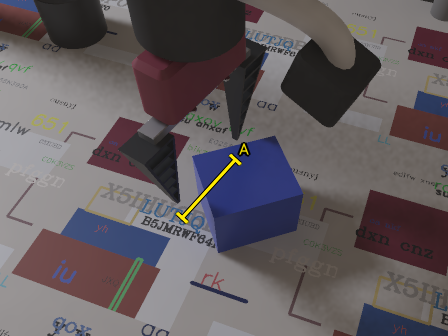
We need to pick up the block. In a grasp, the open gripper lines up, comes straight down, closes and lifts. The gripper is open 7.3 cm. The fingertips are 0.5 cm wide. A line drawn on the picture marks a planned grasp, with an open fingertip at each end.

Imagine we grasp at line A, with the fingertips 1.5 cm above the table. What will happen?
It slips out of the fingers as they lift.
